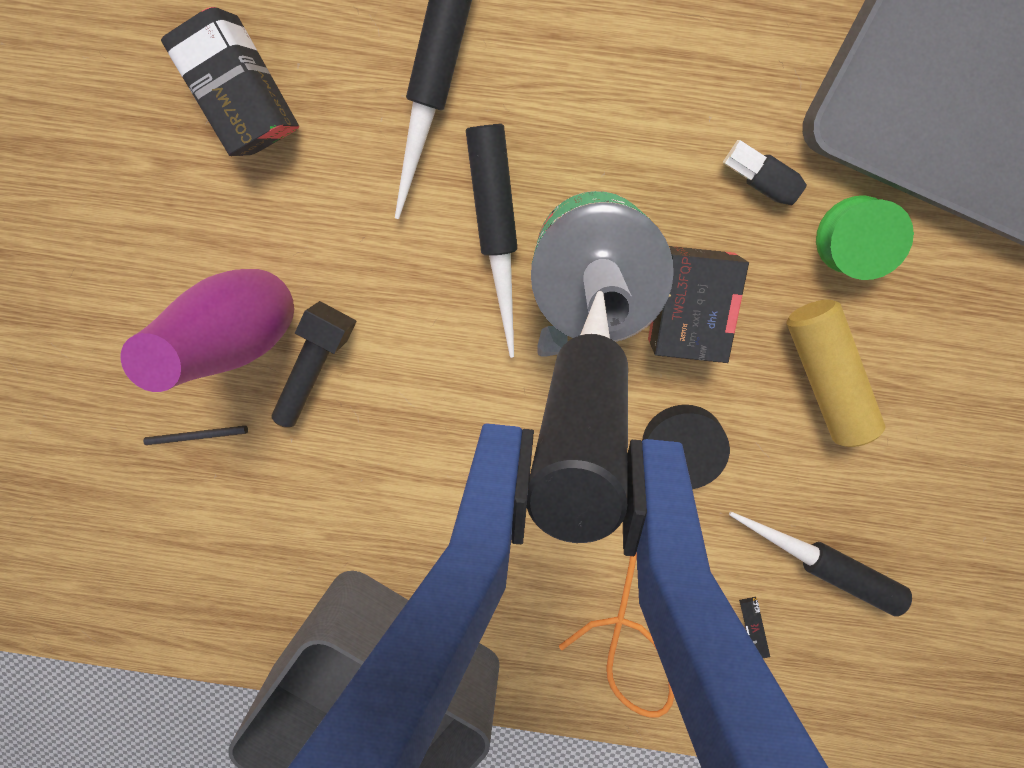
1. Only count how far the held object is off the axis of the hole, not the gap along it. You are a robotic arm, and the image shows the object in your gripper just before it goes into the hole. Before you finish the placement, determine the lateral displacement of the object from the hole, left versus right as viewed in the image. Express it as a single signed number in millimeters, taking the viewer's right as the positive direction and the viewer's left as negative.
-4.1 mm
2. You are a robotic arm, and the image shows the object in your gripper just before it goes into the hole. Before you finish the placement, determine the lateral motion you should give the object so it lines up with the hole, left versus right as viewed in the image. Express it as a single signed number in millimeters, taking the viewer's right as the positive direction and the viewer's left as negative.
+4.1 mm
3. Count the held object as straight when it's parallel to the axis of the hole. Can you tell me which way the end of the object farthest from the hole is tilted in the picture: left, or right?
Left
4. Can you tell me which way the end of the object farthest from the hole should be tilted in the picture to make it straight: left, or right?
Right
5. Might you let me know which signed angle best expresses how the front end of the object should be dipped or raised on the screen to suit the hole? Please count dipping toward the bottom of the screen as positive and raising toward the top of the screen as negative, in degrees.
+8°
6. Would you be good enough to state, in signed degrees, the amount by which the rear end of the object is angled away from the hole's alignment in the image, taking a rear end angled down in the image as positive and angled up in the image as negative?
+8°
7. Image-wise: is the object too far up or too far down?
Too far up
